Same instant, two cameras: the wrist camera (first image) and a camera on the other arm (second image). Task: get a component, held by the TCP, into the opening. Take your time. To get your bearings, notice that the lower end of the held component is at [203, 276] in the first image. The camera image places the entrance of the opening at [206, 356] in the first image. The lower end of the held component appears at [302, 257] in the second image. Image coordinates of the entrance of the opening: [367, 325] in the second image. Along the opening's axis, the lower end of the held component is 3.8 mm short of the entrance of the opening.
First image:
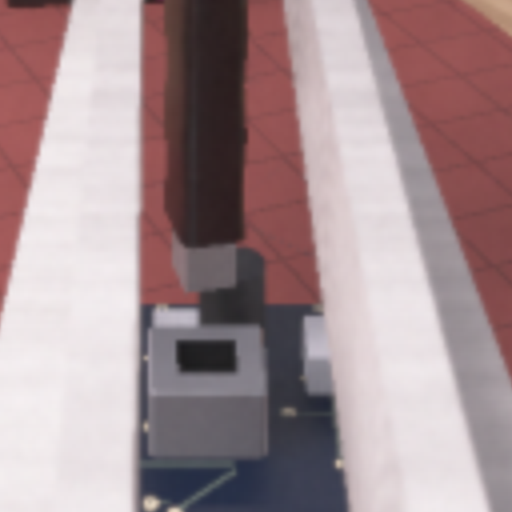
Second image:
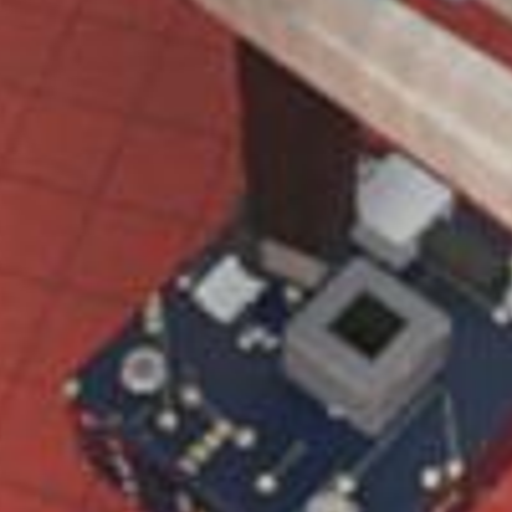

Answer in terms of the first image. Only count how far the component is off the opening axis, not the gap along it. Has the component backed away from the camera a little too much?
Yes
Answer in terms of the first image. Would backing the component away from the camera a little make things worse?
Yes
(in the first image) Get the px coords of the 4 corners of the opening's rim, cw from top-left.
[176, 339], [235, 339], [238, 374], [177, 374]
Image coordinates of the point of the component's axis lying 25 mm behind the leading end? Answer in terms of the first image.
[205, 35]
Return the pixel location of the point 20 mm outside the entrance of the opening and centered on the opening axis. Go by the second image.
[372, 195]
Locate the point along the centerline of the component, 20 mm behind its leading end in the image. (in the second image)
[300, 120]
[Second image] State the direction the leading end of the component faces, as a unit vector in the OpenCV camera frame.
[0.00, 0.49, 0.87]
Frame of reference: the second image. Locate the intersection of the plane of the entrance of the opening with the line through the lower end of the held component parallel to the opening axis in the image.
[303, 280]
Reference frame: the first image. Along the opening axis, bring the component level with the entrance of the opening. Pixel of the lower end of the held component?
[203, 312]
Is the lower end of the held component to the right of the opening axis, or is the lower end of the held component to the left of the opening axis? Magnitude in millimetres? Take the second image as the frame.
left, 5.7 mm
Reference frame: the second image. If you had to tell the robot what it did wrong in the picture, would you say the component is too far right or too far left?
I'd say it's too far left.
